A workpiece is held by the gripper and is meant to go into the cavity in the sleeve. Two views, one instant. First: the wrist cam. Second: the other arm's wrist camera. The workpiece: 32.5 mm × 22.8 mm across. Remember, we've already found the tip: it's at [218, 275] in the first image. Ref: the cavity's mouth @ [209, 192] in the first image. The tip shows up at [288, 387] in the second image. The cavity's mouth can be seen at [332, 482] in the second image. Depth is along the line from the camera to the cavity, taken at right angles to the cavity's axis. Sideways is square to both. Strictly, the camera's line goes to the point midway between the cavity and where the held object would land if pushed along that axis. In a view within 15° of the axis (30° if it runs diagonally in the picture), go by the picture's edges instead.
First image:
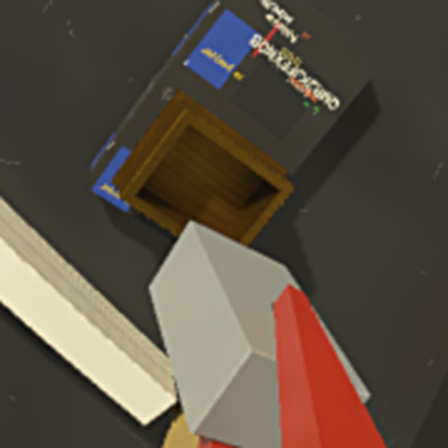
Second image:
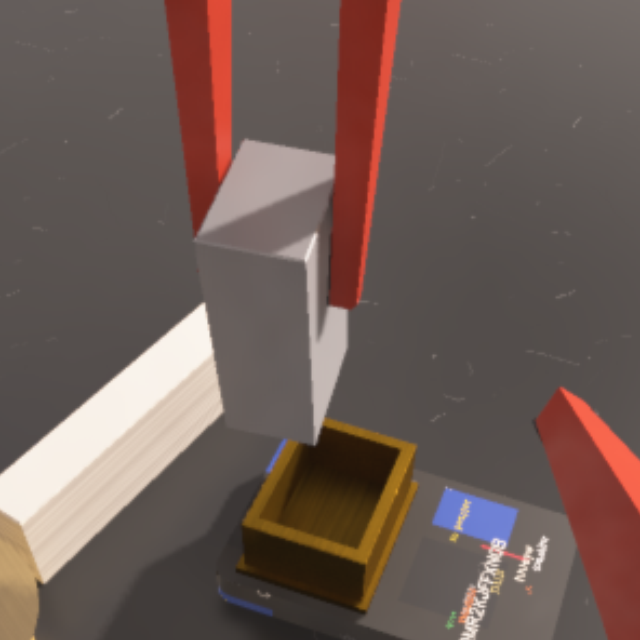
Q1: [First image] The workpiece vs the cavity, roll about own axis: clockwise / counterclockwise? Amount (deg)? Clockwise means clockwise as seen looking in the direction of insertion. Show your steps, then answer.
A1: Across its tip, its midline runs from [198, 306] to [238, 244]
Matched to the cavity, that would run from [195, 304] to [241, 246]
So it's rolled about 6° counterclockwise
Answer: counterclockwise, 6 degrees

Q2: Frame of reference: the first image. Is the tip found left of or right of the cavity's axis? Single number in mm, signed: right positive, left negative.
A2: -7.3

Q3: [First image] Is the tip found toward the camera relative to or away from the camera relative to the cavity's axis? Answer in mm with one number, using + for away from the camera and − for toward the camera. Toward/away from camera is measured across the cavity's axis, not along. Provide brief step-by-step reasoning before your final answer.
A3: The first image: tip at [218, 275], cavity at [209, 192]
The second image: tip at [288, 387], cavity at [332, 482]
Let g be the gap along the axis, d the offset away from the first image's camera, and s the offset to the right in the first image
s ≈ -7.3 mm
In the first image it looks 22.4 mm out along the axis: 0.34 g + 0.94 d + 0.05 s = 22.4
In the second image it looks 23.8 mm out along the axis: 0.62 g - 0.5 d - 0.6 s = 23.8
Solving: g = 39.4 mm, d = 10.0 mm
Answer: 10.0

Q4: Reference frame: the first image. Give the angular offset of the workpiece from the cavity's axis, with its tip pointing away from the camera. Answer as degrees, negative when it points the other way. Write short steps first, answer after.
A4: If it were straight, the workpiece would be seen about 27° from end-on
It's seen about 32° from end-on
Its back end leans 32 - 27 = 5° away from the camera, so its tip points toward the camera
Answer: -5
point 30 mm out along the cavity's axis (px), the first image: [224, 224]
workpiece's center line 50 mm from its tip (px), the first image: [269, 383]
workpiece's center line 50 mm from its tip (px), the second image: [276, 238]
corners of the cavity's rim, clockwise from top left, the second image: [309, 421], [401, 449], [357, 549], [258, 517]
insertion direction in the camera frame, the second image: [-0.08, 0.60, 0.80]
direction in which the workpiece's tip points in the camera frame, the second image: [-0.04, 0.53, 0.85]
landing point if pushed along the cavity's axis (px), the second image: [289, 482]
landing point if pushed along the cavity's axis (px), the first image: [199, 226]
